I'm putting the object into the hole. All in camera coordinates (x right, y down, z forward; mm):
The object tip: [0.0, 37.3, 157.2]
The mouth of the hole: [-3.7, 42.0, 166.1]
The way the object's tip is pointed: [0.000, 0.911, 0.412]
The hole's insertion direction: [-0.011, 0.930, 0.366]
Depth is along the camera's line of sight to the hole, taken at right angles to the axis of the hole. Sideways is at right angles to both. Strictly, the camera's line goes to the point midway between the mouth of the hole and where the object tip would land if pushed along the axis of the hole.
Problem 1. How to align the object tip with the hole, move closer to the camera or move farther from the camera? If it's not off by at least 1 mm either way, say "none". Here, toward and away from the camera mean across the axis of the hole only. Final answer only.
farther
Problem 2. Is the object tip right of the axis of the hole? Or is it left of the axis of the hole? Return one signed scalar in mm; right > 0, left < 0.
3.6
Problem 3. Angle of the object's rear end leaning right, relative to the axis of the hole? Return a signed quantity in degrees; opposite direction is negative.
-0.7
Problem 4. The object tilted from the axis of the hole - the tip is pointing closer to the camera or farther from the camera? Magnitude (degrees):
2.8° farther
